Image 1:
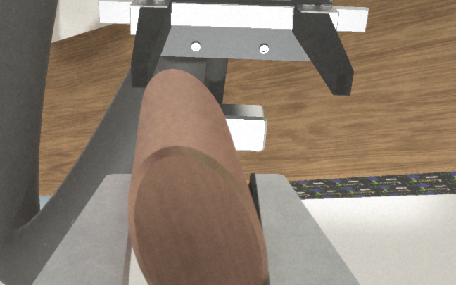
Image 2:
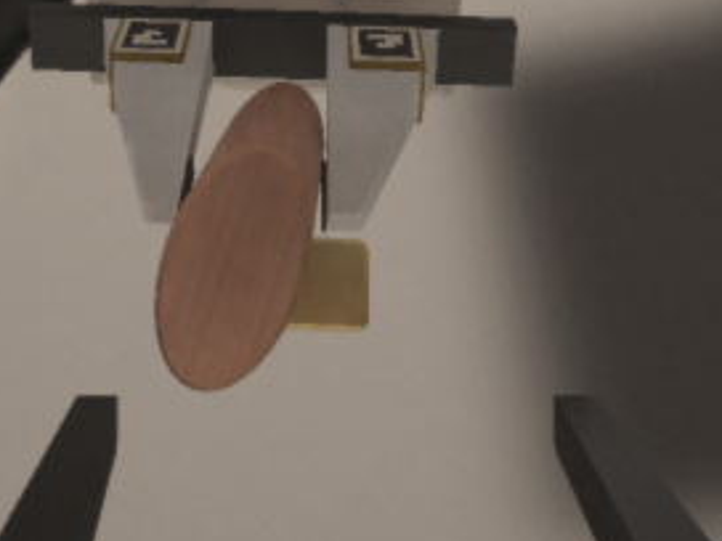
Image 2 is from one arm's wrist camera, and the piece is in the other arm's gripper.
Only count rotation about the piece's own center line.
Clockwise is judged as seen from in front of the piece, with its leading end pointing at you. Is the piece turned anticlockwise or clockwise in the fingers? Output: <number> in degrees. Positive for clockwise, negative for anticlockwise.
17
